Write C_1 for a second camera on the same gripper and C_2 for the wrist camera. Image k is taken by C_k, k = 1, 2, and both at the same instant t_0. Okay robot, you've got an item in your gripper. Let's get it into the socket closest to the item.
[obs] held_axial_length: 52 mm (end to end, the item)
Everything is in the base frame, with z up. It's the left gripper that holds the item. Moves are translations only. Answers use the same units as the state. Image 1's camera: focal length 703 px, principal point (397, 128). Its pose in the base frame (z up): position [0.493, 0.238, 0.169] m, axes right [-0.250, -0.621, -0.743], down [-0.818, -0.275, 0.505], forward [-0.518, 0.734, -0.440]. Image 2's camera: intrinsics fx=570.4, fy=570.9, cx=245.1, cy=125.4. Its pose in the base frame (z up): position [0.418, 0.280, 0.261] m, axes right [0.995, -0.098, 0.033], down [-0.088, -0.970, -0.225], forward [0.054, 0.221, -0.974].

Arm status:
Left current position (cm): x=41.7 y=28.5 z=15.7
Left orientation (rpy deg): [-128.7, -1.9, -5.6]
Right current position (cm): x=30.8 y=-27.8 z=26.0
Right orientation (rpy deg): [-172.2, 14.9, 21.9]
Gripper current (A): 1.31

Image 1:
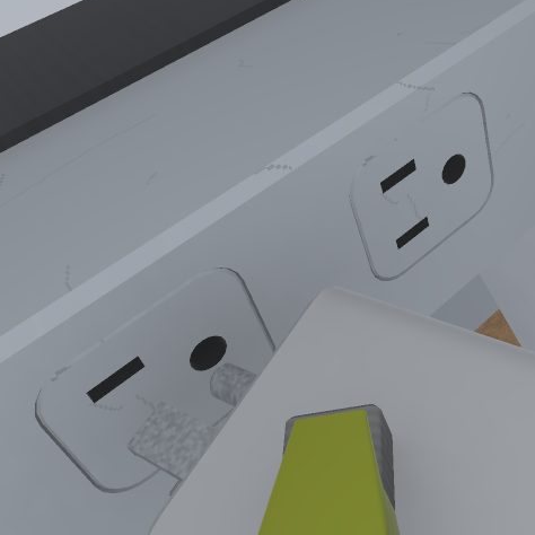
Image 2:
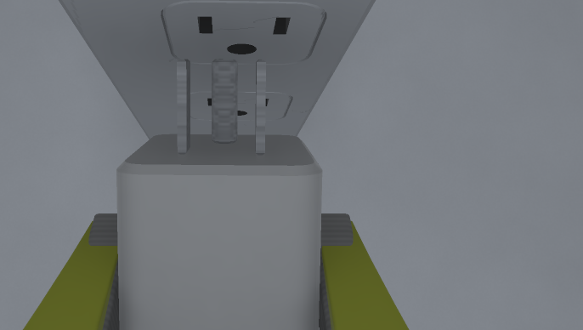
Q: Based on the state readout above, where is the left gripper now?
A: x=41.7 y=28.5 z=15.7
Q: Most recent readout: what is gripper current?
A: 1.31 A
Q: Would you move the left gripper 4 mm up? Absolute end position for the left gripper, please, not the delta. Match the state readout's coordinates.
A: x=41.7 y=28.5 z=16.1
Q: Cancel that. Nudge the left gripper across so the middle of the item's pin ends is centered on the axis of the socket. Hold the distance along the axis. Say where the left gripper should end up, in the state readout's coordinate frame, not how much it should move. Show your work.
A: Now at x=41.7 y=28.5 z=15.7
Move by x=0.3 y=0.0 z=0.0
x: 41.7 + 0.3 = 42.0
y: 28.5 + 0.0 = 28.5
z: 15.7 + 0.0 = 15.7
Final answer: x=42.0 y=28.5 z=15.7
